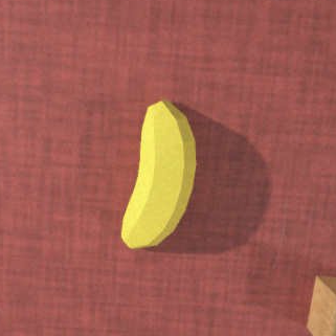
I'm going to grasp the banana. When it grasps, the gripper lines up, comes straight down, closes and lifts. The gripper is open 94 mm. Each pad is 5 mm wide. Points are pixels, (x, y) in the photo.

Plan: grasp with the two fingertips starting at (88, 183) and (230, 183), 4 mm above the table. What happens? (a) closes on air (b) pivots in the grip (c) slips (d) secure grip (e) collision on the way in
d
